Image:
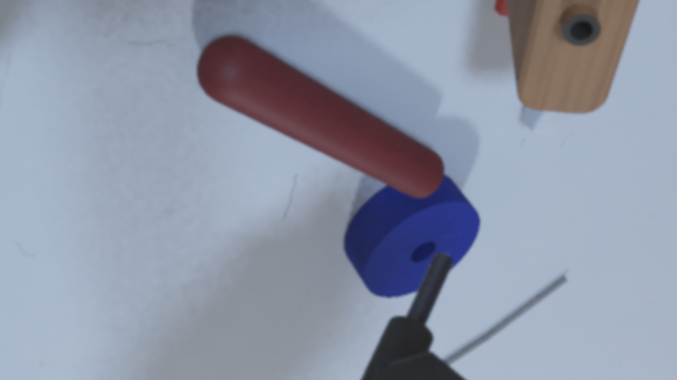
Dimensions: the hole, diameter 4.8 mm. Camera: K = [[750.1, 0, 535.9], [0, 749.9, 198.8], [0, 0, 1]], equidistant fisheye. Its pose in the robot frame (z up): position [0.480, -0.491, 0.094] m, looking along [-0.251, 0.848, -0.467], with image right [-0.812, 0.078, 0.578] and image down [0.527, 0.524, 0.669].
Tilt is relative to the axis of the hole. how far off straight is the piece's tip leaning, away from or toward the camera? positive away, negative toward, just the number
+5°
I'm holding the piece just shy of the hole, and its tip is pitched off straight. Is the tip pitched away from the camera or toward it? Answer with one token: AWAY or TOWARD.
AWAY
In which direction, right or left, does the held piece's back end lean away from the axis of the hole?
left
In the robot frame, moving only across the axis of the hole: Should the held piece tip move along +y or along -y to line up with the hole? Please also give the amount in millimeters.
-y, 22 mm
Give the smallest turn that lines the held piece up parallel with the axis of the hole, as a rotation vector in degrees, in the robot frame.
[-7, -19, 0]
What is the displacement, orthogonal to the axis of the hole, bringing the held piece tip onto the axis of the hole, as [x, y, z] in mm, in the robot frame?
[-29.9, -22.1, 12.5]
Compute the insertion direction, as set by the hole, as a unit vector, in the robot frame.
[-0.48, 0.17, -0.86]
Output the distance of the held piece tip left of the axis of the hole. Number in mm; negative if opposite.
31
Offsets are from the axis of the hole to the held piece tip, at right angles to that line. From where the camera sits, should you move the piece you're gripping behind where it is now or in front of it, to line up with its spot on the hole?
In front
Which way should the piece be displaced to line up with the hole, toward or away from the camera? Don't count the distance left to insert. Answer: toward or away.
toward
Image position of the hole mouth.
(581, 30)
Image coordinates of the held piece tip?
(444, 257)
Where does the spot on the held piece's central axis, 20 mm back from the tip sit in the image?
(406, 340)
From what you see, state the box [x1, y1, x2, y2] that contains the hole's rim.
[569, 20, 593, 39]
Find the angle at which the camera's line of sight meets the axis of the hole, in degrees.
36°
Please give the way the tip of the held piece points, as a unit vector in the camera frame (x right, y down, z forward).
[0.26, -0.67, 0.69]
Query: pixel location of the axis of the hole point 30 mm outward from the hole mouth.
(605, 131)
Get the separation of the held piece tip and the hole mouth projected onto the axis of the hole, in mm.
35 mm
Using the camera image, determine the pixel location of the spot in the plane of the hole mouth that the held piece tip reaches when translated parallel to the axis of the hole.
(442, 132)
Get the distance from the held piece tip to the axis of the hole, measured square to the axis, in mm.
39 mm
